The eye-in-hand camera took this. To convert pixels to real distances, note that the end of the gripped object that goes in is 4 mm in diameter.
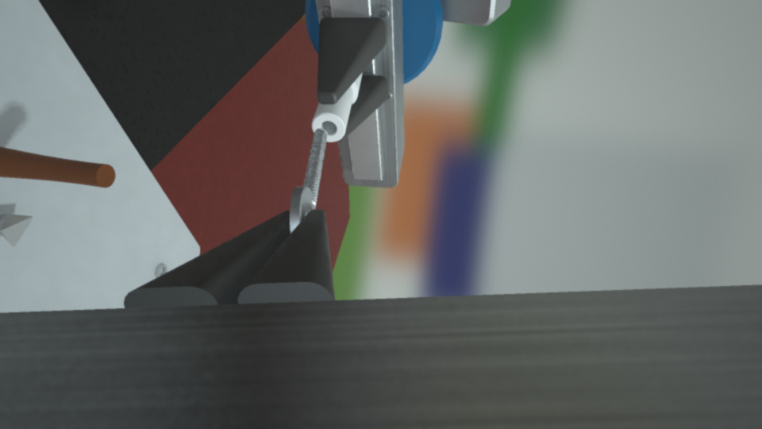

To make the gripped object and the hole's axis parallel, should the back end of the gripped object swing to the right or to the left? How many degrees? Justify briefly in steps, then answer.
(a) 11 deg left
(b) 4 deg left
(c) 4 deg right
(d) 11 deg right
Tip at (321, 133)
30 mm back along its center line: (308, 201)
If it were straight, that would be at (300, 201)
The difference has a component of 7.7 px to the right
At about 4.16 px/mm, that's 7.7 / 4.16 = 1.9 mm
Its back end leans asin(1.9 / 30) = 4° that way, so its tip points to the left
So: b

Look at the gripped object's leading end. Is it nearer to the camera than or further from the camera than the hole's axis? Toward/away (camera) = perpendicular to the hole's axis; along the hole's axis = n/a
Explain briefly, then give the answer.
Tip at (321, 133), hole at (328, 128)
Gap along the axis ≈ 6.8 mm
Pushed straight in, it lands at (324, 121)
Its miss has a component of 5.7 px nearer to the camera
Scale that way ≈ 2.68 px/mm
Offset = 5.7 / 2.68 = 2.1 mm
So: Nearer

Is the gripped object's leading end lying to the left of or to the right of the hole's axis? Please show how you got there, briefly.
Tip at (321, 133), hole at (328, 128)
Gap along the axis ≈ 6.8 mm
Pushed straight in, it lands at (324, 121)
Its miss has a component of 5.6 px to the left
Scale that way ≈ 3.24 px/mm
Offset = 5.6 / 3.24 = 1.7 mm
So: Left
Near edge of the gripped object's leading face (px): (322, 128)
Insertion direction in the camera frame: [0.05, -0.70, 0.71]
